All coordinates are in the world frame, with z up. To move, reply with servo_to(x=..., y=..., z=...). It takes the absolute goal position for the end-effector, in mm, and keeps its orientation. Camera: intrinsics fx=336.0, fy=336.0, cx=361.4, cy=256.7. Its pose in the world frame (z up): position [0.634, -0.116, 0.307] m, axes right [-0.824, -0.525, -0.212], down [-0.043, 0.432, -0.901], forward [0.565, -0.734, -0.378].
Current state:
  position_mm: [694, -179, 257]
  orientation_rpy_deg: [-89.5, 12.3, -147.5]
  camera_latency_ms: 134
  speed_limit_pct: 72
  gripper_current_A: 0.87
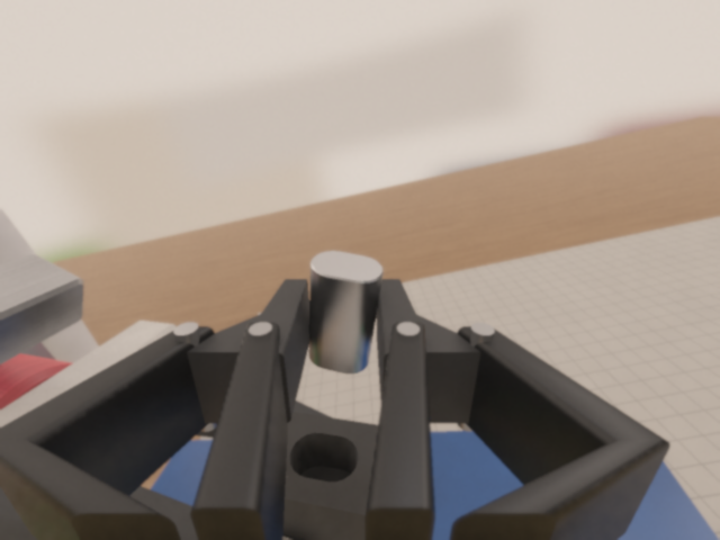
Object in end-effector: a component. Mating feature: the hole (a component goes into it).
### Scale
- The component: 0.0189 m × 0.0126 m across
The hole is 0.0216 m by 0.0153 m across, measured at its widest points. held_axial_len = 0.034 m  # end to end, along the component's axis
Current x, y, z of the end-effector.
[694, -179, 257]
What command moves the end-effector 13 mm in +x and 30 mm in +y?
servo_to(x=707, y=-149, z=257)
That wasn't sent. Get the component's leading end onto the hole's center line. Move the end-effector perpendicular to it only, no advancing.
servo_to(x=692, y=-167, z=258)
